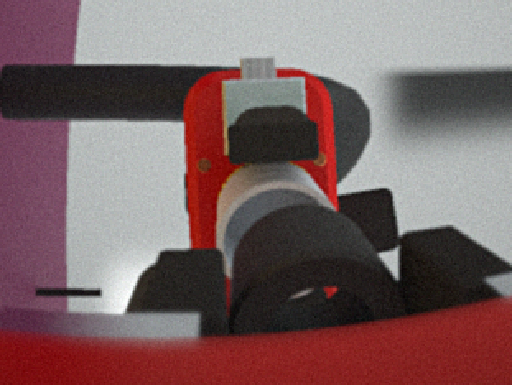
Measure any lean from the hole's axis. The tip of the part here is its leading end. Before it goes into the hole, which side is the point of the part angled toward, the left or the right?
It's angled toward the right.

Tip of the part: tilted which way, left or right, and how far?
2° to the right

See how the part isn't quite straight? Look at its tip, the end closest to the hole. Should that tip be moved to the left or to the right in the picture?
Left

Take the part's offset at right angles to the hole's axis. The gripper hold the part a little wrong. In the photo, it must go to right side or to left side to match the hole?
Left side

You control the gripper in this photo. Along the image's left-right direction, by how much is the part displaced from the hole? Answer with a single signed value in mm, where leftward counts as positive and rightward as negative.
-2.5 mm

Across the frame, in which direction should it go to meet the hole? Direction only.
left

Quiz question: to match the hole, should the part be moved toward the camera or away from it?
Away from it

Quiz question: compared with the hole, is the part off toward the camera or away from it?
Toward it

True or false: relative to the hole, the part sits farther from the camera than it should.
False
